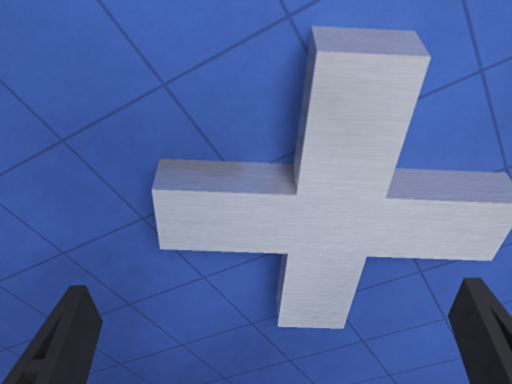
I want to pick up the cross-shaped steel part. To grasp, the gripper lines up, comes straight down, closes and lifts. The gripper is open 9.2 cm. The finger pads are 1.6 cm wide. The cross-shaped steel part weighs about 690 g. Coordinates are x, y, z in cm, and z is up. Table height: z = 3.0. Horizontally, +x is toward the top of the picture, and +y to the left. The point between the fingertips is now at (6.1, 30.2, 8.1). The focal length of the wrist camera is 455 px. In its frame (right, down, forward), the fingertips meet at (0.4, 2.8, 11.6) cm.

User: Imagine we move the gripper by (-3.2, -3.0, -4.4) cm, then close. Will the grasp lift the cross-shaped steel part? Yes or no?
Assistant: No

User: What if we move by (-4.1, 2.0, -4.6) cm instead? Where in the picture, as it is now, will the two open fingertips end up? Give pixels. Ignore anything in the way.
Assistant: (99, 263) and (333, 259)

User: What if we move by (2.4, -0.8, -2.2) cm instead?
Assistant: (128, 179) and (489, 170)

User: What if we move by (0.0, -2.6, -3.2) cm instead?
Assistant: (207, 216) and (508, 209)

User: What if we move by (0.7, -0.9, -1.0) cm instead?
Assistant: (133, 254) and (485, 247)

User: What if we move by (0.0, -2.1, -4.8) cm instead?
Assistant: (194, 183) and (472, 176)
